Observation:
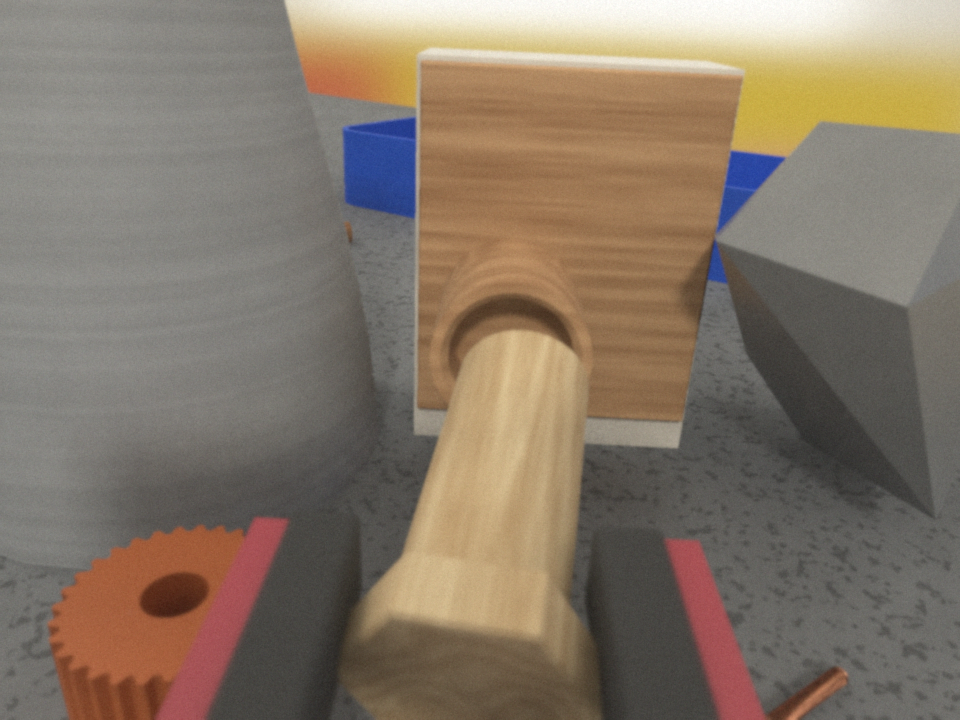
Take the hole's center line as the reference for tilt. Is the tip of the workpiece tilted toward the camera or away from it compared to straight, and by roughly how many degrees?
Toward the camera, 12°
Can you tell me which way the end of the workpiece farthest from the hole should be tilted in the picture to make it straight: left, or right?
Right
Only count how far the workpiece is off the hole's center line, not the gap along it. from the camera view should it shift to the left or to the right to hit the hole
to the left
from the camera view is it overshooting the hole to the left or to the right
to the right
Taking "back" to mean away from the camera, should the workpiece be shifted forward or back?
back
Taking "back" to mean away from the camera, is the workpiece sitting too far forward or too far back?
too far forward
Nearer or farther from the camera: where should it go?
farther
